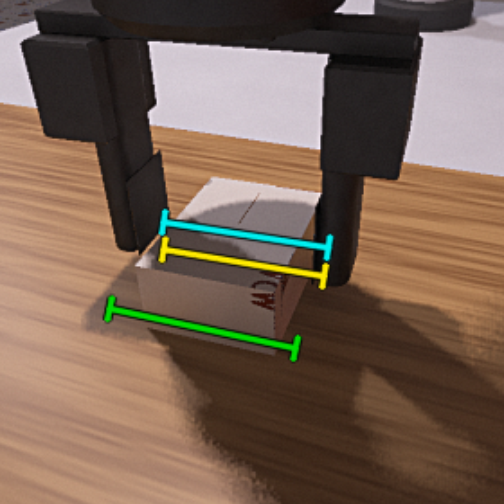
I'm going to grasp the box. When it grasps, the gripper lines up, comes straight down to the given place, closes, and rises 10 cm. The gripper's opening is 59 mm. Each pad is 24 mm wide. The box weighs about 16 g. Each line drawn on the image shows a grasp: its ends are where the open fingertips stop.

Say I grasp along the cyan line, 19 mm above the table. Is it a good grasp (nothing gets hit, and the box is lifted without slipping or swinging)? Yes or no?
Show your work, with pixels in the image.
Open fingertips: (163, 222) and (328, 247)
Way in: clear.
The fingers overlap it by 5 mm from their tips.
Width at the pads: 43 mm
Once gripped, the pads press on it head-on.
Weight: about 16 g
Center of mass: (240, 256), 3 mm horizontally from the middle of where it's gripped
The pads can hold that.
Answer: Yes
